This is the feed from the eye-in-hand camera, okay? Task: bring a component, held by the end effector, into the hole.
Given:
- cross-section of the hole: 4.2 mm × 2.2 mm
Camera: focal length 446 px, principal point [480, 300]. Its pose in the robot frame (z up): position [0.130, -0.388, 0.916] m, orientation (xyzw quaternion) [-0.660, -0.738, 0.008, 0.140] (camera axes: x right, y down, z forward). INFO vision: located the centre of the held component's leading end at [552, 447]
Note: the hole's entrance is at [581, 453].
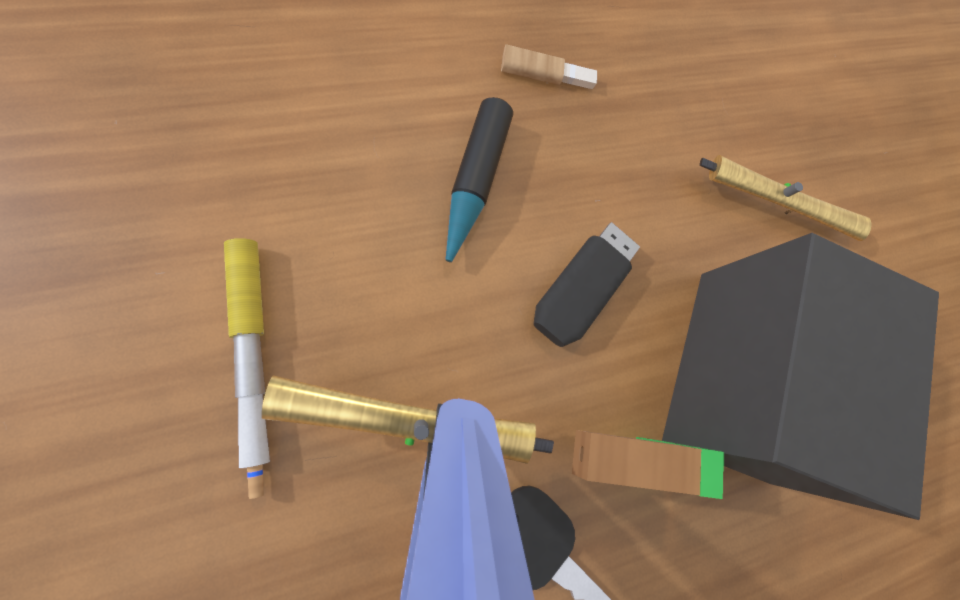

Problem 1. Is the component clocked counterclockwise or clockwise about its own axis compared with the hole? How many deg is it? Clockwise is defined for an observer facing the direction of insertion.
Unclear from this view: probably between 41° clockwise and 7° clockwise. I'd look again from closer, or from another side.
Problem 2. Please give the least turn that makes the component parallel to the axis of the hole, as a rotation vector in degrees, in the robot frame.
[-1, 0, 2]
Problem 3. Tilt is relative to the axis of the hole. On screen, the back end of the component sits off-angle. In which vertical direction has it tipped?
Up
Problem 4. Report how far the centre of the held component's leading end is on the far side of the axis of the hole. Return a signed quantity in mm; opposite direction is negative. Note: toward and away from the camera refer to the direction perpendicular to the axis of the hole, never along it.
3.3
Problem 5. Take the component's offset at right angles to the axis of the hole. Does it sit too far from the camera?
Yes.
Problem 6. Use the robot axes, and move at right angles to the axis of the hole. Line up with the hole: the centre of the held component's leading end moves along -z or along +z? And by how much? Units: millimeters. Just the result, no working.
+z, 3.3 mm
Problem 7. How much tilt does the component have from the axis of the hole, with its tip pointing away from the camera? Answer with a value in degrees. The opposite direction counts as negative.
0
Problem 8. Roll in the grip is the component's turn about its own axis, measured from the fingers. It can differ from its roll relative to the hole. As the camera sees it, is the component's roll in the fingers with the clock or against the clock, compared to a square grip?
against the clock
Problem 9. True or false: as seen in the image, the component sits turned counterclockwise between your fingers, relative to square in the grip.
True
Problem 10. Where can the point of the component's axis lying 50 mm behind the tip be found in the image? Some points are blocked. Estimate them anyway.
[372, 415]
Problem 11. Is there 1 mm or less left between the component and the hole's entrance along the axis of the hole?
No
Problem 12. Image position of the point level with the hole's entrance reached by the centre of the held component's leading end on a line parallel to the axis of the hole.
[576, 450]
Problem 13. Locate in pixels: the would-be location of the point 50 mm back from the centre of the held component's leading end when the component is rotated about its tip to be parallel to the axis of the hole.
[371, 421]
